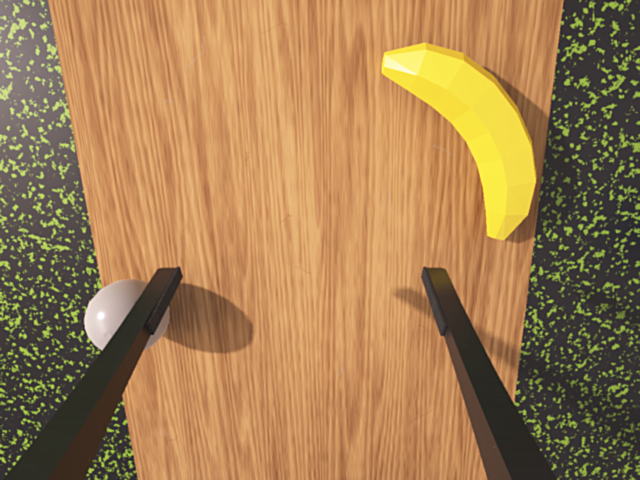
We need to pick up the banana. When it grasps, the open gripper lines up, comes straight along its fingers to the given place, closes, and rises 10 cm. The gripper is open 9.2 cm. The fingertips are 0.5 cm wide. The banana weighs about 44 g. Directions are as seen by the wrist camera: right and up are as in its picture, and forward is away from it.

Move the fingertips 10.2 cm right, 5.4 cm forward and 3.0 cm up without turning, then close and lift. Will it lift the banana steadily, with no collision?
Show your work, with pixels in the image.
Open fingertips: (410, 205) and (585, 205)
Their height above the table: 0.7 cm
Way in: clear.
The fingers overlap it by 1.2 cm from their tips.
Width at the pads: 2.2 cm
Once gripped, the pads press on it about 10° from head-on.
Weight: about 44 g
Center of mass: (480, 131)
The pads can hold that.
Answer: Yes.
